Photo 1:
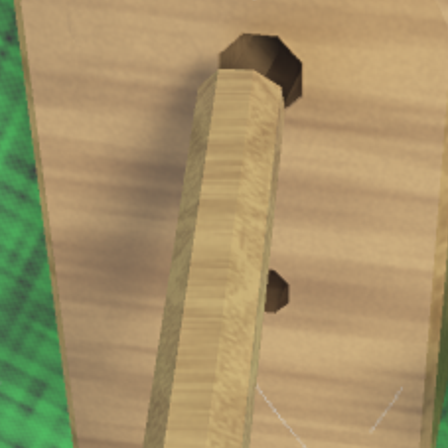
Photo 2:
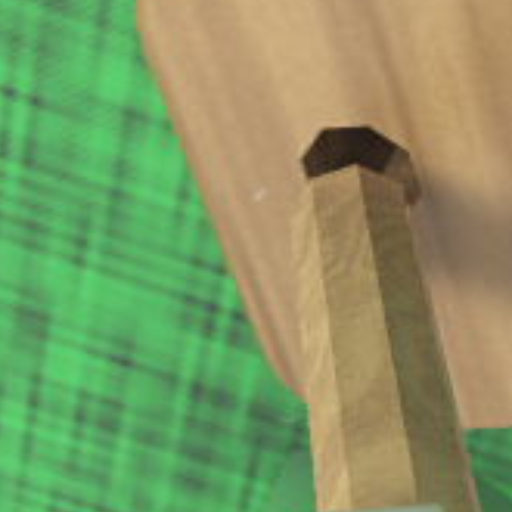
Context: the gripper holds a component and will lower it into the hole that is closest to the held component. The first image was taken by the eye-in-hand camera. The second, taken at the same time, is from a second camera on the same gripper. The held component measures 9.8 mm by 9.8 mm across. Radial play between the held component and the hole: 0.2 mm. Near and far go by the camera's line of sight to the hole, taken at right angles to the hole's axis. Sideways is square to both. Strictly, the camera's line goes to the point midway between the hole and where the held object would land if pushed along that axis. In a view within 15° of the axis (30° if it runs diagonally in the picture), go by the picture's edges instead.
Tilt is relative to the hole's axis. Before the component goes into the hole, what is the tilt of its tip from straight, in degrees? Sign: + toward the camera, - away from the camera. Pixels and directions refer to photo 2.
-20°

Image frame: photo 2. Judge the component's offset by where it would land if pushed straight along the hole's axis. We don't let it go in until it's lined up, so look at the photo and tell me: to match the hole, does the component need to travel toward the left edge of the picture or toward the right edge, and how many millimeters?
Toward the left edge, 1.1 mm

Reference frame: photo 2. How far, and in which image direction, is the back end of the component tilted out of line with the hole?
14° to the right
